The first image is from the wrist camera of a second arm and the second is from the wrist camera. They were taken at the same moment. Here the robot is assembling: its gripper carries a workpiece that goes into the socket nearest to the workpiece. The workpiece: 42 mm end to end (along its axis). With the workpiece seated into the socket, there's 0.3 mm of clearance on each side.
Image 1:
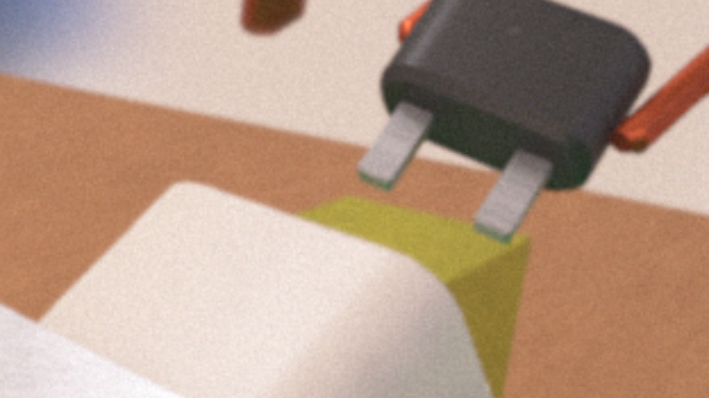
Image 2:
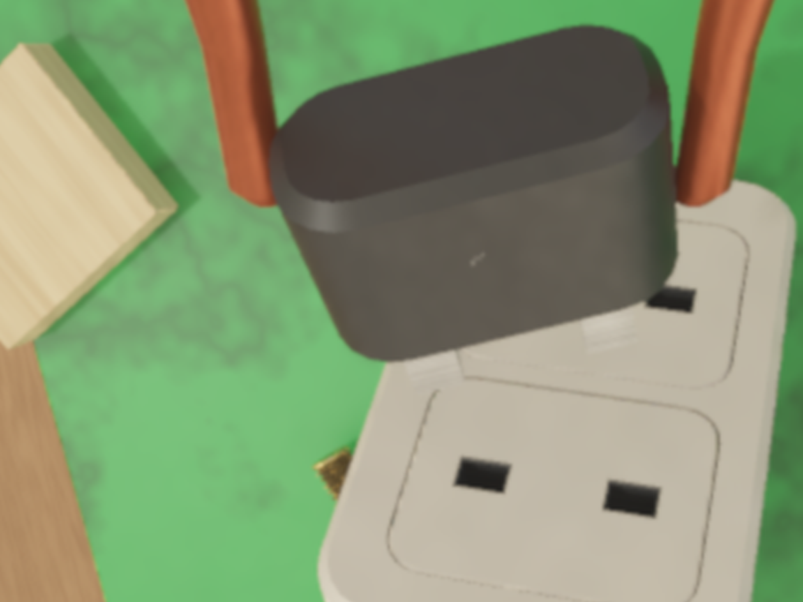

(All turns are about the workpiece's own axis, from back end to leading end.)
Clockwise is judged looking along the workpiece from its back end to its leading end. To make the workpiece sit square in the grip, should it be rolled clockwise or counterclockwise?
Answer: clockwise
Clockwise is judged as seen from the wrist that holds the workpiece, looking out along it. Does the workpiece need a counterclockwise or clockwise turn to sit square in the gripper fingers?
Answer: clockwise
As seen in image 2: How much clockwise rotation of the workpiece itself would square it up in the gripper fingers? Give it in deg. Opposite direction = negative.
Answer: 9
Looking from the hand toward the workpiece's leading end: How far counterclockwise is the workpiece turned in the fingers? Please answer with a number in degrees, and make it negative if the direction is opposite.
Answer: 9
